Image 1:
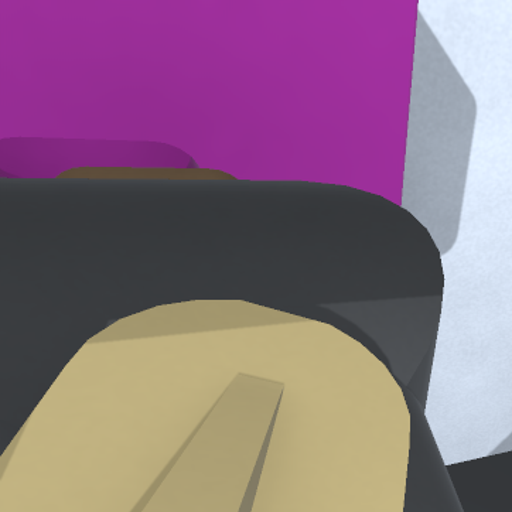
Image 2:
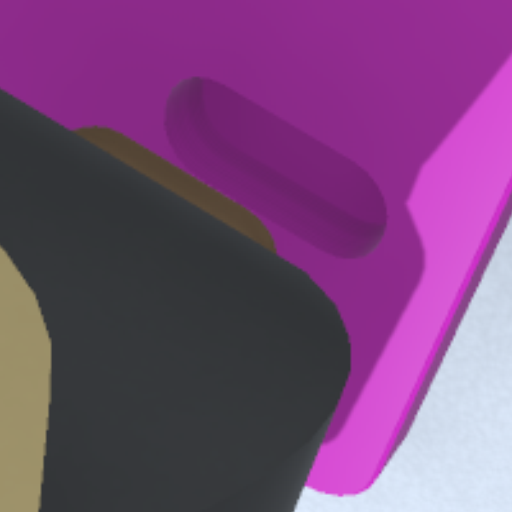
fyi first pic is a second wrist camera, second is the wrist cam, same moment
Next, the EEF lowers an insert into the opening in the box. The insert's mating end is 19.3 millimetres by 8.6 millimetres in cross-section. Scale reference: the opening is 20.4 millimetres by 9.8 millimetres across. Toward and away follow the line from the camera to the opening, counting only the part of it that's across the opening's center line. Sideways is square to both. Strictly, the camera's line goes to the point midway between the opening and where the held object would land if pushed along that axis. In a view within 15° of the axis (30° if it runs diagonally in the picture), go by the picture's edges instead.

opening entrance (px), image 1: [100, 177]
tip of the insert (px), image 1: [156, 199]
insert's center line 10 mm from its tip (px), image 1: [180, 261]
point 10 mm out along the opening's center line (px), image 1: [120, 237]
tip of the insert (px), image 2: [175, 210]
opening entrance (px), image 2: [274, 170]
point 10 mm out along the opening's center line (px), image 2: [211, 230]
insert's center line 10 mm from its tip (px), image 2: [100, 274]
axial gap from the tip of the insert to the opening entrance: 7.2 mm
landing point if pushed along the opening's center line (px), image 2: [221, 169]
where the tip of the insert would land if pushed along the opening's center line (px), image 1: [141, 157]

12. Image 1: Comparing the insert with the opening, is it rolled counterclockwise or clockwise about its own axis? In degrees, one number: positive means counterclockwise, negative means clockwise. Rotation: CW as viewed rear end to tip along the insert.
0

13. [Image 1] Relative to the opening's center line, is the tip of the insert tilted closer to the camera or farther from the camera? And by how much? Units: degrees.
0°

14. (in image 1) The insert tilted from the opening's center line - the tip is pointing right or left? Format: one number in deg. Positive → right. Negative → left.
-1

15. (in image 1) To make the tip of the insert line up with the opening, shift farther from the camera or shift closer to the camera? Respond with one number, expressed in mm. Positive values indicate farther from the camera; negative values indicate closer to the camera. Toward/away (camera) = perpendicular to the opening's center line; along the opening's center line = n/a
2.5

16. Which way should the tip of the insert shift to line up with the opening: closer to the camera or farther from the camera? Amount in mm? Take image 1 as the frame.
2.5 mm farther

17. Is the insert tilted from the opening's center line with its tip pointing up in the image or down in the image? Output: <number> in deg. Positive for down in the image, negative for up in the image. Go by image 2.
0

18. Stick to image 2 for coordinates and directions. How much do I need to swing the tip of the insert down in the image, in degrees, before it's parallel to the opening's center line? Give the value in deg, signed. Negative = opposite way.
0
